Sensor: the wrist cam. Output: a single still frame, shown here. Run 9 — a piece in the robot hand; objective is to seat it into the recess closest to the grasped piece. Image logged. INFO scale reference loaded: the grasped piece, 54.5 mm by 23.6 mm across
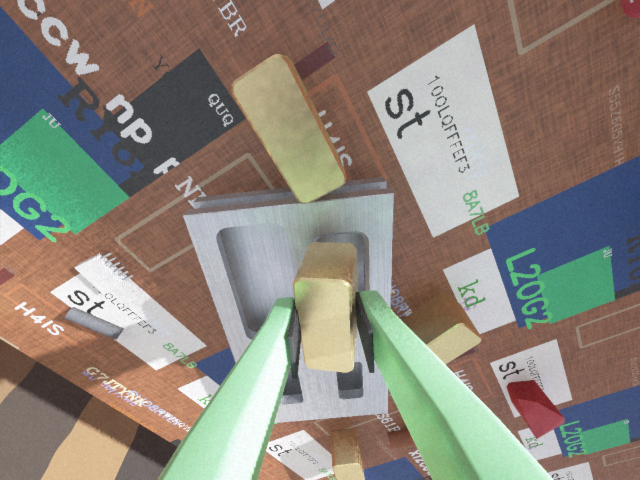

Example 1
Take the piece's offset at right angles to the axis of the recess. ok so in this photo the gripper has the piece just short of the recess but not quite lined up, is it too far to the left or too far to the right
too far to the left
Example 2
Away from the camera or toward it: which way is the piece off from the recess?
toward
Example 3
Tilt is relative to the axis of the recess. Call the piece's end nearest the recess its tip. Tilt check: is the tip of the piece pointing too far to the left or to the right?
right
